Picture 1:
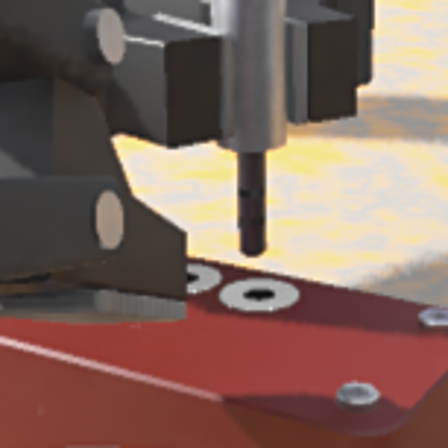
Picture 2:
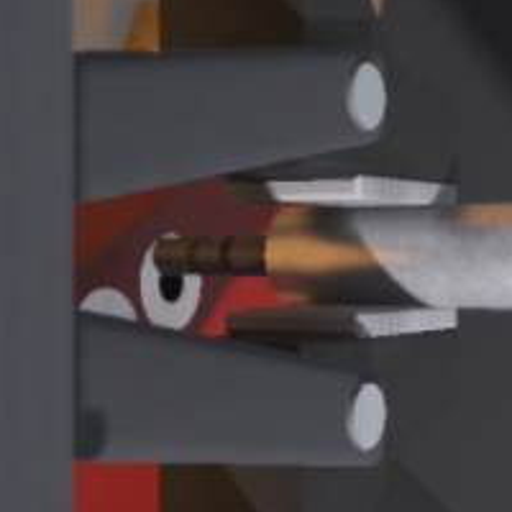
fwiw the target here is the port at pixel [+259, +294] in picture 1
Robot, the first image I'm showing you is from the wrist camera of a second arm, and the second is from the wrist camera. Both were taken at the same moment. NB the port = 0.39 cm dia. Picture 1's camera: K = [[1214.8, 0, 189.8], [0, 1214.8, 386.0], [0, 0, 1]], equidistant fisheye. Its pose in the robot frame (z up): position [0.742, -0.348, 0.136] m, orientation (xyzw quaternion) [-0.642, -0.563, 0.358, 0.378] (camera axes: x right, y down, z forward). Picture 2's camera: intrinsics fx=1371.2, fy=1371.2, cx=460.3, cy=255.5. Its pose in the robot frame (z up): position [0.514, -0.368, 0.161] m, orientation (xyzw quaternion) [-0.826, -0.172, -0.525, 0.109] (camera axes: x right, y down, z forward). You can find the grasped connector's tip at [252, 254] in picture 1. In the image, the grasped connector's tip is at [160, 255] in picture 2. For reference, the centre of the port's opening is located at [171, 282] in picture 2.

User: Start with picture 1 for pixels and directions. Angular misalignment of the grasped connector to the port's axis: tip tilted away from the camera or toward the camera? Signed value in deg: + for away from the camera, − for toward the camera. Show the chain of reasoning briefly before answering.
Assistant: Tip at [252, 254]
20 mm back along its center line: [250, 93]
If it were straight, that would be at [250, 93]
The difference has a component of 0.0 px away from the camera
At about 2.01 px/mm, that's 0.0 / 2.01 = 0.0 mm
Its back end leans asin(0.0 / 20) = 0° that way
Answer: 0
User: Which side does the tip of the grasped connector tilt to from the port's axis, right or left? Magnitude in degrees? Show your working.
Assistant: Tip at [252, 254]
20 mm back along its center line: [250, 93]
If it were straight, that would be at [250, 93]
The difference has a component of 0.0 px right
At about 8.67 px/mm, that's 0.0 / 8.67 = 0.0 mm
Its back end leans asin(0.0 / 20) = 0° that way
Answer: 0°
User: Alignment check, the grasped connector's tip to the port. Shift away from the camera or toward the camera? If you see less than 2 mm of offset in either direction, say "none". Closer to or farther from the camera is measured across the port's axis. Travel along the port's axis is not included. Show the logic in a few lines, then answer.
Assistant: Picture 1: tip at [252, 254], port at [259, 294]
Picture 2: tip at [160, 255], port at [171, 282]
Let g be the gap along the axis, d the offset away from picture 1's camera, and s the offset to the right in picture 1
s ≈ -0.7 mm
In picture 1 it looks 5.0 mm out along the axis: 0.92 g + 0.39 d = 5.0
In picture 2 it looks -1.0 mm out along the axis: 0.8 g - 0.52 d + 0.31 s = -1.0
Solving: g = 2.9 mm, d = 6.0 mm
Answer: Toward
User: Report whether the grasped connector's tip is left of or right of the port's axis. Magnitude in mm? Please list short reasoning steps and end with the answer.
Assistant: Tip at [252, 254], port at [259, 294]
Gap along the axis ≈ 2.9 mm
Pushed straight in, it lands at [253, 275]
Its miss has a component of 5.9 px left
Scale that way ≈ 8.34 px/mm
Offset = 5.9 / 8.34 = 0.7 mm
Answer: Left, 0.7 mm
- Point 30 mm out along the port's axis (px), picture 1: [255, 42]
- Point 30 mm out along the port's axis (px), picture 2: [456, 285]
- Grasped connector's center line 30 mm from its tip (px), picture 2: [460, 255]
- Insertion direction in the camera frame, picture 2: [-0.91, 0.00, 0.42]
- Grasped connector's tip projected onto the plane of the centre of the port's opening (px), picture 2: [134, 255]
